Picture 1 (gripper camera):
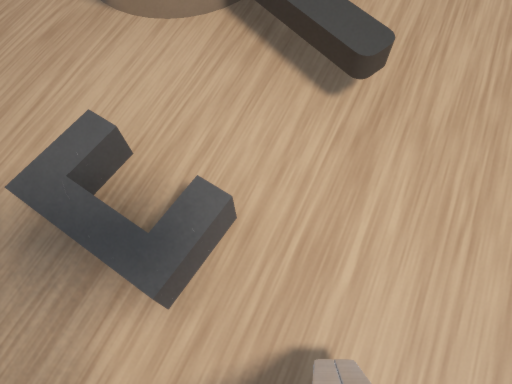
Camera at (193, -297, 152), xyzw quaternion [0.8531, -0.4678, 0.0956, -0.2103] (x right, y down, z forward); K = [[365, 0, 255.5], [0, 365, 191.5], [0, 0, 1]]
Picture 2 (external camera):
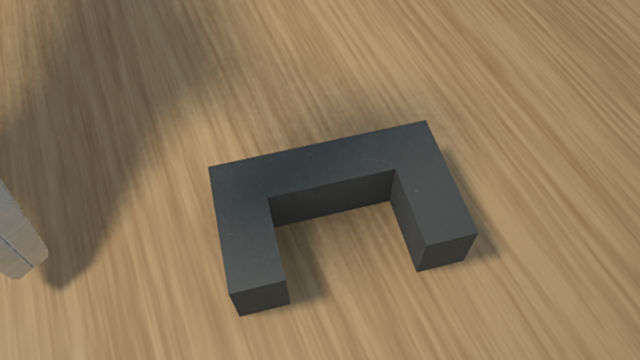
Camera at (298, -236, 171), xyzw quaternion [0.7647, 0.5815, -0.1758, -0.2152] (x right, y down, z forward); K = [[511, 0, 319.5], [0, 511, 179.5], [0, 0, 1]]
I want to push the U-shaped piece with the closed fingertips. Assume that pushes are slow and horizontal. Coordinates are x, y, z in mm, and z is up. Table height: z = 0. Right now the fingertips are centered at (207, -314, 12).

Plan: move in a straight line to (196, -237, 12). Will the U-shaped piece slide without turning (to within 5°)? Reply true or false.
false
